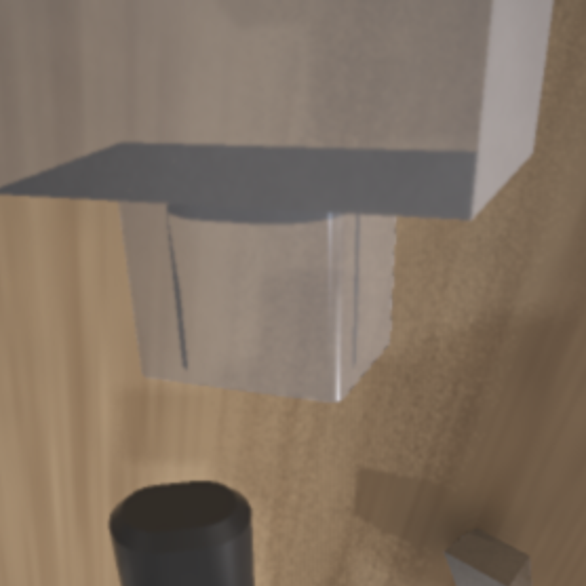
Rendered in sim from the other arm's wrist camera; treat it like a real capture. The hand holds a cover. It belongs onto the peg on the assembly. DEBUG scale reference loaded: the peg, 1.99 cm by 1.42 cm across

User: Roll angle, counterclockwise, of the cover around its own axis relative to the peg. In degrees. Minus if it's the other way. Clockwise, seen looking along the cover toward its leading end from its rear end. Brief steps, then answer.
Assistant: Across its leading end, its midline runs from (175, 348) to (368, 371)
Matched to the peg, that would run from (163, 369) to (370, 349)
So it's rolled about 31° clockwise
Answer: -31
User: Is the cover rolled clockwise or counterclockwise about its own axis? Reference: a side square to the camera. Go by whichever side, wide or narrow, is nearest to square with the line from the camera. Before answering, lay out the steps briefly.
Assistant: Across its leading end, its midline runs from (175, 348) to (368, 371)
Square to the camera, that would run from (163, 365) to (372, 354)
So it's rolled about 24° clockwise
Answer: Clockwise
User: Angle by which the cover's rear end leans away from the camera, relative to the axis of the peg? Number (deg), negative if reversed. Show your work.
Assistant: If it were straight, the cover would be seen about 60° from end-on
It's seen about 69° from end-on
Its rear end leans 69 - 60 = 9° farther from the camera, so its leading end points closer to the camera
Answer: 9
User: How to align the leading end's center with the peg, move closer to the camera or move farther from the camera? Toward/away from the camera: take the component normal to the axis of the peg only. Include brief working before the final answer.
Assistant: Leading end at (267, 359), peg at (178, 505)
Gap along the axis ≈ 22.9 mm
Pushed straight on, it lands at (271, 515)
Its miss has a component of 17.0 px closer to the camera
Scale that way ≈ 4.72 px/mm
Offset = 17.0 / 4.72 = 3.6 mm
Answer: Farther
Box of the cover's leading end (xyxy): [137, 322, 392, 405]
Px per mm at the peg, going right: 7.4
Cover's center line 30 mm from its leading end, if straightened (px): (261, 51)
